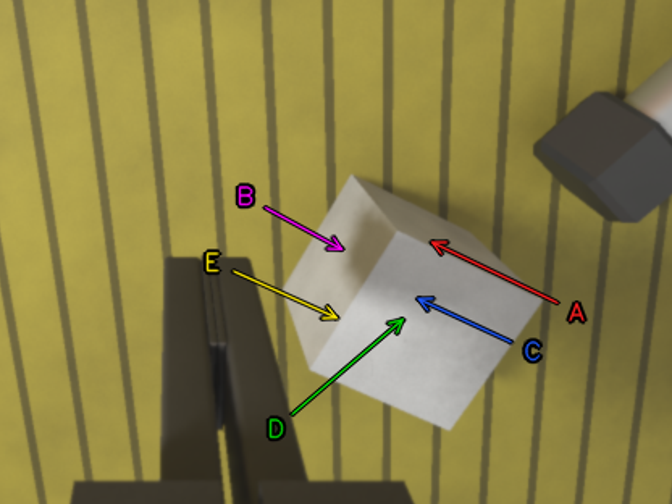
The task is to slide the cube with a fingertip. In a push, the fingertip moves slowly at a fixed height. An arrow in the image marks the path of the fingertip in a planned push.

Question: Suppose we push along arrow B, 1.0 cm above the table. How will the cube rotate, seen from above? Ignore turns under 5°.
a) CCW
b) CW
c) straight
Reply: c
